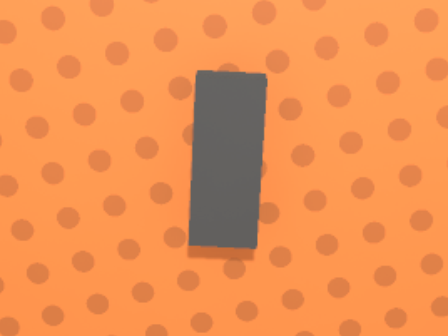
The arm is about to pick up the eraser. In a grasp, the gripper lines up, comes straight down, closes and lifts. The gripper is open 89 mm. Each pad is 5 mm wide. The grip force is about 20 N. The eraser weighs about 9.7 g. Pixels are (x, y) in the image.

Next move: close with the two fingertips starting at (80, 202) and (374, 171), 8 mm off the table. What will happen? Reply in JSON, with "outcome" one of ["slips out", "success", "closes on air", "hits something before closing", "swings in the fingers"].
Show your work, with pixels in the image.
Way in: clear.
The fingers overlap it by 4 mm from their tips.
Width at the pads: 21 mm
Once gripped, the pads press on it about 10° from head-on.
Weight: about 9.7 g
Center of mass: (227, 159), 8 mm horizontally from the middle of where it's gripped
The pads can hold that.
Answer: {"outcome": "success"}
